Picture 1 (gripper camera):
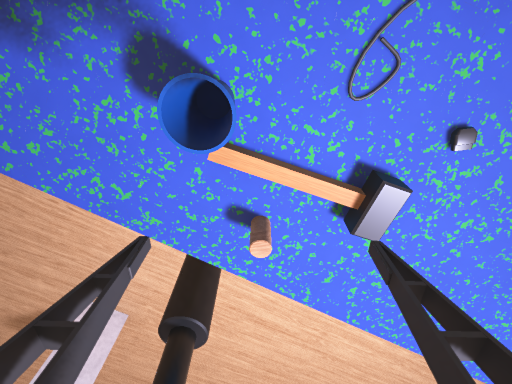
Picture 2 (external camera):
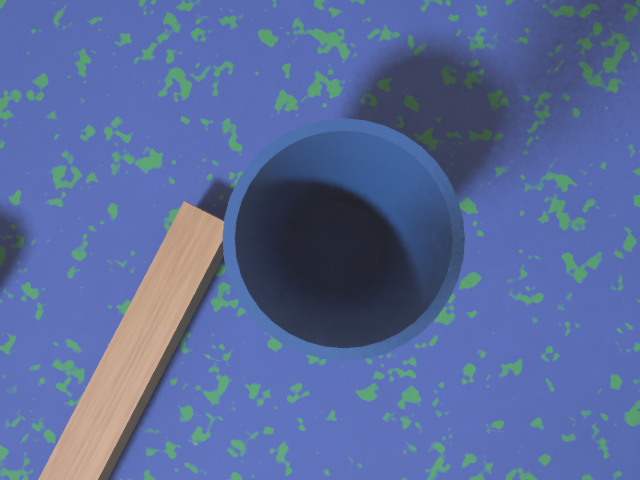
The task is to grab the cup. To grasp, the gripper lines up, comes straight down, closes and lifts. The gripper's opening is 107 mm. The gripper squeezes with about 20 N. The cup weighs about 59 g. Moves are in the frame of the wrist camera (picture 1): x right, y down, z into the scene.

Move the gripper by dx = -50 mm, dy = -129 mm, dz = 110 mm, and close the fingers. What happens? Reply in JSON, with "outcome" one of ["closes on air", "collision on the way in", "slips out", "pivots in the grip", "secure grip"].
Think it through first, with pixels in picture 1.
Open fingertips: (142, 75) and (261, 76)
Their height above the table: 73 mm
Way in: clear.
The fingers overlap it by 23 mm from their tips.
They meet a corner or a slope.
That's too steep for friction to hold.
Answer: {"outcome": "slips out"}

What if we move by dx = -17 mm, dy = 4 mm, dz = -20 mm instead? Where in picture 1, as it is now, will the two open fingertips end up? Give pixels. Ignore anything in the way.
(91, 259) and (347, 264)

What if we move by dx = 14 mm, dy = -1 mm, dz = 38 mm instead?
(195, 228) and (365, 232)
